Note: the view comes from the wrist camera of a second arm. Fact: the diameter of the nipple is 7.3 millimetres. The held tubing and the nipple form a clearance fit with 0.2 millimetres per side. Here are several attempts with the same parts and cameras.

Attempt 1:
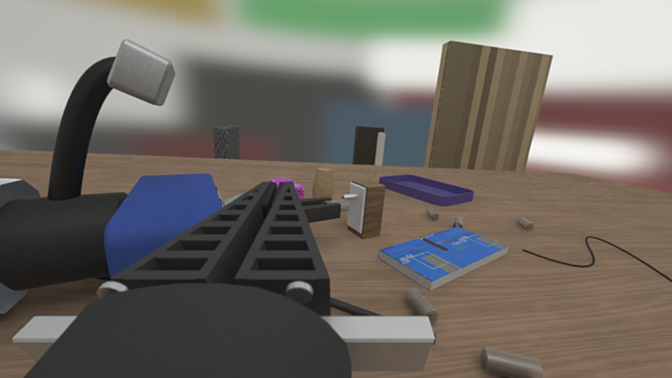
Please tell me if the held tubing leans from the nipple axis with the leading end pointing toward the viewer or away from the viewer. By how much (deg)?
8° away
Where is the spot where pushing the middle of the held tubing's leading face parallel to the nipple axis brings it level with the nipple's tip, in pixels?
[356, 204]
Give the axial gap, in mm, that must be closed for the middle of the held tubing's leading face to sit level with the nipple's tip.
12 mm

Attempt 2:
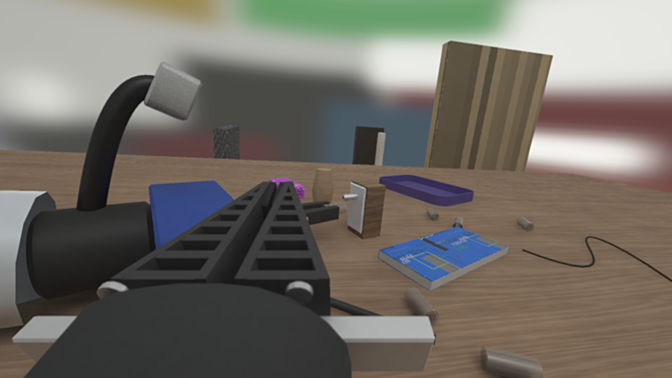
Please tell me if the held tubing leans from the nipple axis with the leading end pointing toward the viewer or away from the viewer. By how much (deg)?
4° away
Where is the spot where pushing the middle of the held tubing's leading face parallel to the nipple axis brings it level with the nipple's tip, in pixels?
[344, 207]
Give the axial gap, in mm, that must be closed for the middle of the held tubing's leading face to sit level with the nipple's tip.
1 mm

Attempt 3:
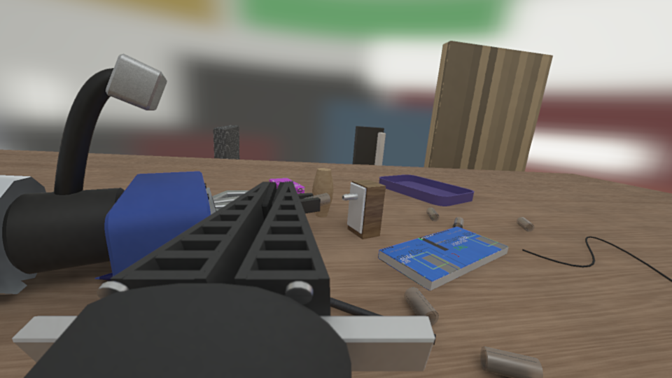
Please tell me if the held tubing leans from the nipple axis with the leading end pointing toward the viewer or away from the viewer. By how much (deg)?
3° toward
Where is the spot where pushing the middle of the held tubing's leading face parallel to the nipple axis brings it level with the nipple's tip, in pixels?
[341, 197]
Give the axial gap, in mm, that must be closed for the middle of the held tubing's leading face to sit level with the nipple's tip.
17 mm

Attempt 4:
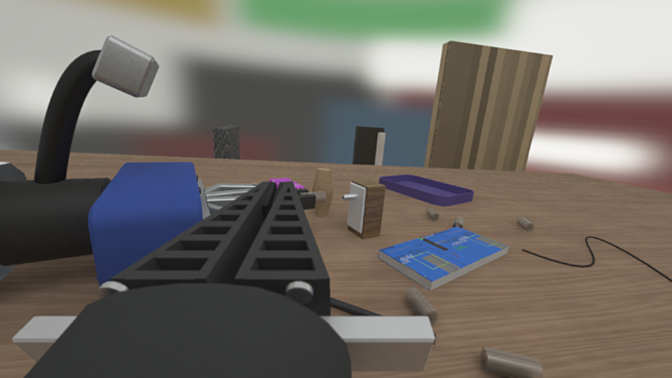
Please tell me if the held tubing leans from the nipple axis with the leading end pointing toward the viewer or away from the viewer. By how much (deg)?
1° toward
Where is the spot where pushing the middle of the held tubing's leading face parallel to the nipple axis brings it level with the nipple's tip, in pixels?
[343, 195]
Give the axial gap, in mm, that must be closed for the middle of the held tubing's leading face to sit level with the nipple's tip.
23 mm

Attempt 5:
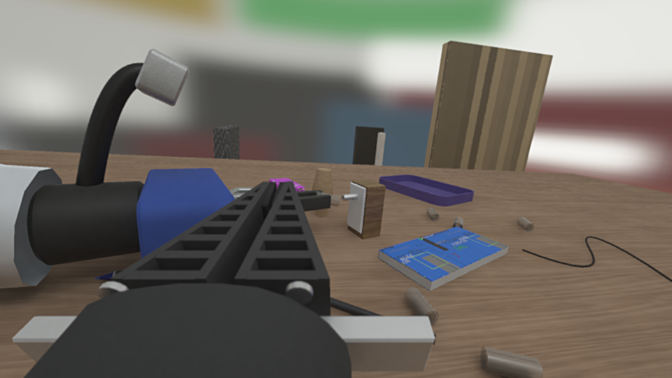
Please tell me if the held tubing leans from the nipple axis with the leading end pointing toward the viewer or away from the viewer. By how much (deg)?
10° toward
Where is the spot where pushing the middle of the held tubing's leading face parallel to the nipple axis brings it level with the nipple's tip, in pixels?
[342, 200]
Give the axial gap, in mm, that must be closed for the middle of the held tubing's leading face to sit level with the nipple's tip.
5 mm

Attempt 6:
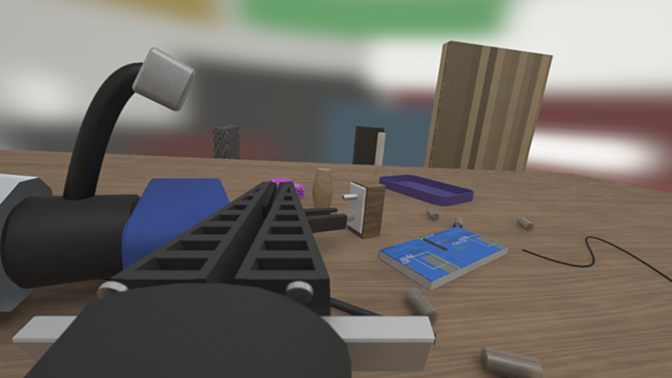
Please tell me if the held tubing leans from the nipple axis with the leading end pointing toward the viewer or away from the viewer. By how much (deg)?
3° away
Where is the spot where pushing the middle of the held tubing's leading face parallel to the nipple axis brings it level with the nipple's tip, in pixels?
[357, 213]
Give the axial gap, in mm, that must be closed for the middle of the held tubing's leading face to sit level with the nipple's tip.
6 mm

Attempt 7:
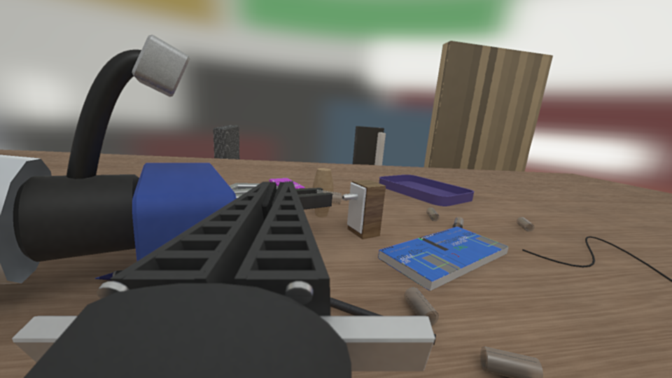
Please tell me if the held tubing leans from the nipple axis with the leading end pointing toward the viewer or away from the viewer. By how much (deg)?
15° toward
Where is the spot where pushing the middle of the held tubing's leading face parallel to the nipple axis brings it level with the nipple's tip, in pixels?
[346, 198]
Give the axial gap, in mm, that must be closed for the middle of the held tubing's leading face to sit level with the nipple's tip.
7 mm
